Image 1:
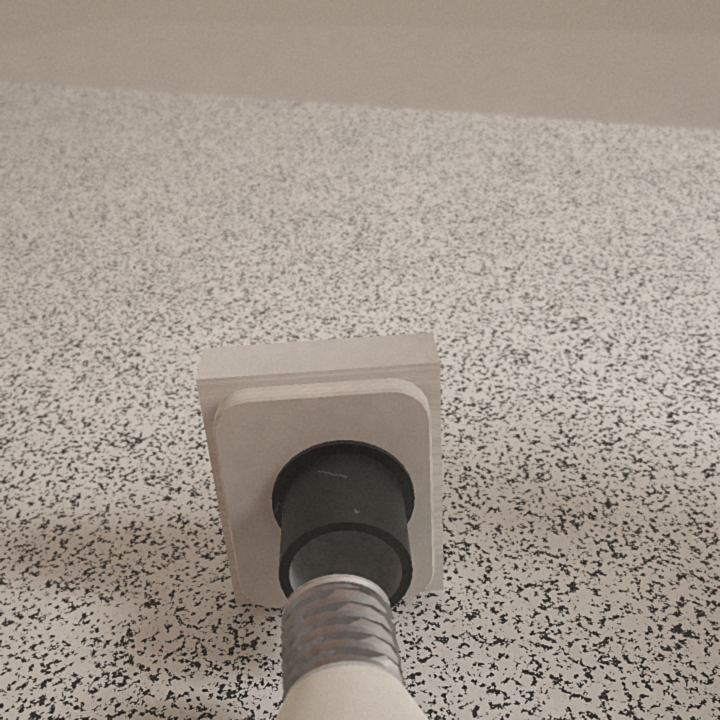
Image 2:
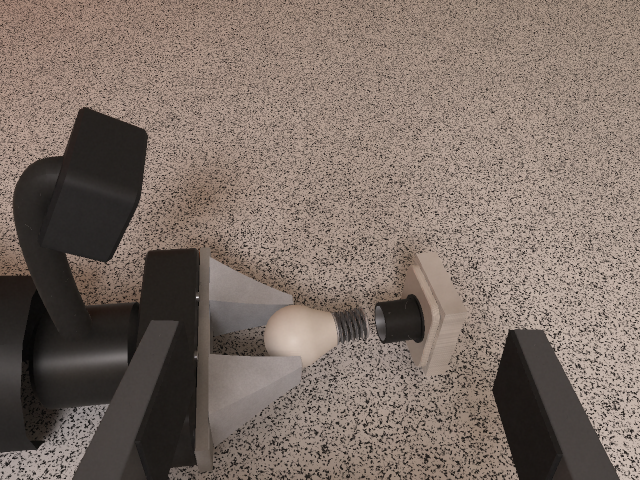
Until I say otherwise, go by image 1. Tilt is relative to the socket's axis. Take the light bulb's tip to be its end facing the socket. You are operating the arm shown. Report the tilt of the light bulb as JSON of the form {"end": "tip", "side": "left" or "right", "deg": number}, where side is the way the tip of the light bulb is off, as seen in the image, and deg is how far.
{"end": "tip", "side": "left", "deg": 3}
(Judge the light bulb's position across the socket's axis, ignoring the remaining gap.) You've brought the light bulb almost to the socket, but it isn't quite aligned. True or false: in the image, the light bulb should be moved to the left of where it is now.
False
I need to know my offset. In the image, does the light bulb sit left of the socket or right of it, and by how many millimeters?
Left of it, 1.6 mm
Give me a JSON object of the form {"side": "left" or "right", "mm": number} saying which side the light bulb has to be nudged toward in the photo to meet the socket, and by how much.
{"side": "right", "mm": 1.6}
